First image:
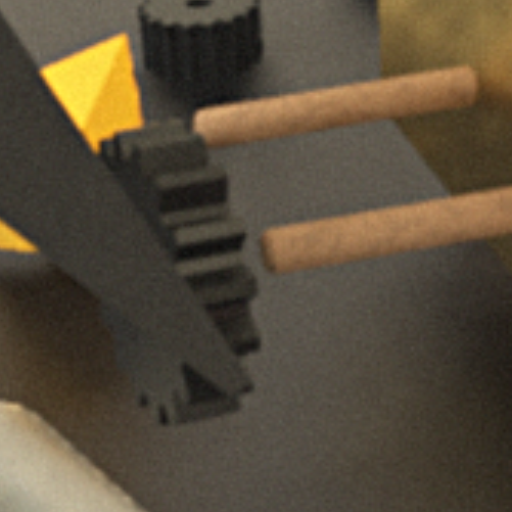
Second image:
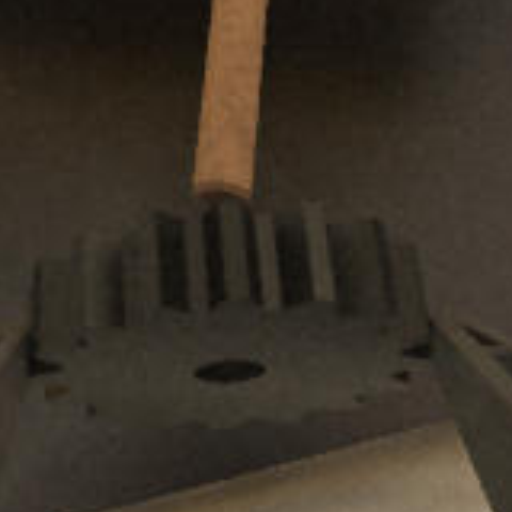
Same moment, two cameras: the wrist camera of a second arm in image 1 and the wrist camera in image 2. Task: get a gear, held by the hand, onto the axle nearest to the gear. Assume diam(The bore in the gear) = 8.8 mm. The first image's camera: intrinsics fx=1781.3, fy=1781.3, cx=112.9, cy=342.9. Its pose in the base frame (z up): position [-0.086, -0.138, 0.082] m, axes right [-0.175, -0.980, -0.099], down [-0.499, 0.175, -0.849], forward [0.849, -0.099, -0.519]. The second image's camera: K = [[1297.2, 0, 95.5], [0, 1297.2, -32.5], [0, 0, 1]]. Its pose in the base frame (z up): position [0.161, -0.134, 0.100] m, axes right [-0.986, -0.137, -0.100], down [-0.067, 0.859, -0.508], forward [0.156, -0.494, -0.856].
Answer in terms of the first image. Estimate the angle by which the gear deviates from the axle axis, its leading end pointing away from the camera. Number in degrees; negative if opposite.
11
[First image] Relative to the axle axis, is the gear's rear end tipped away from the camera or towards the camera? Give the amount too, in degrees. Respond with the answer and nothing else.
Towards, 11°
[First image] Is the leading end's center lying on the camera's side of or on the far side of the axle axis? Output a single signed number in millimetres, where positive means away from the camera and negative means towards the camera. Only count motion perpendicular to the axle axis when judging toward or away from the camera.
-1
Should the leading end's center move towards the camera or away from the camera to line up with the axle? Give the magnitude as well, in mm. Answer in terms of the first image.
Away, 1 mm
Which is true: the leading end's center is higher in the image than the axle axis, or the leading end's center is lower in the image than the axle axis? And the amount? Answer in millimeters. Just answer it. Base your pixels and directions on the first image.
Lower, 1 mm
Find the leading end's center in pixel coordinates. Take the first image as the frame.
(199, 268)
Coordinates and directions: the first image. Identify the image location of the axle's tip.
(264, 253)
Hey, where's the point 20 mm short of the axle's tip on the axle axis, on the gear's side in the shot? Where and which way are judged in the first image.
(146, 274)
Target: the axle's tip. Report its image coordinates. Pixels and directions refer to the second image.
(221, 198)
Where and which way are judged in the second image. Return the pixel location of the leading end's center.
(222, 283)
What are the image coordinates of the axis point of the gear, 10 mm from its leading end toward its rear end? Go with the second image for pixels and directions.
(228, 361)
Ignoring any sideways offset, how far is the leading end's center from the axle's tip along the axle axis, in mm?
11 mm
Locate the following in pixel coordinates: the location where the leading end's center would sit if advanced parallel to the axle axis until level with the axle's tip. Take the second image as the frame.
(229, 199)
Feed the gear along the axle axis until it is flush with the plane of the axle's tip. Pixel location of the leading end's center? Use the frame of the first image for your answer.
(265, 256)
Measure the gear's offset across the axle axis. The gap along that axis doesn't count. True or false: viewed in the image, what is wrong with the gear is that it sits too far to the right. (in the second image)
True
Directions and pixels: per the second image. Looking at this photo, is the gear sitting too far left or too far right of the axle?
It's sitting too far right.
